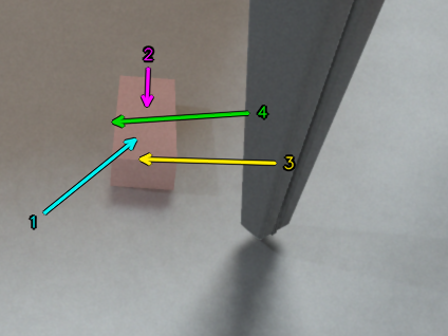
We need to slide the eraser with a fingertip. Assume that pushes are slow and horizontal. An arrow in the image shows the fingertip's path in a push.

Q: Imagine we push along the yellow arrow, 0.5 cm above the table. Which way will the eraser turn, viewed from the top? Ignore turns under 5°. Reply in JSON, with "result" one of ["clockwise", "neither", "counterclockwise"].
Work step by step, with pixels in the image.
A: The push goes from [274, 163] to [141, 159].
In the image, it goes mostly left.
The center of mass is at [144, 128].
The push's line passes below the center of mass.
Pushing left, below the center of mass, turns it clockwise.
Answer: {"result": "clockwise"}
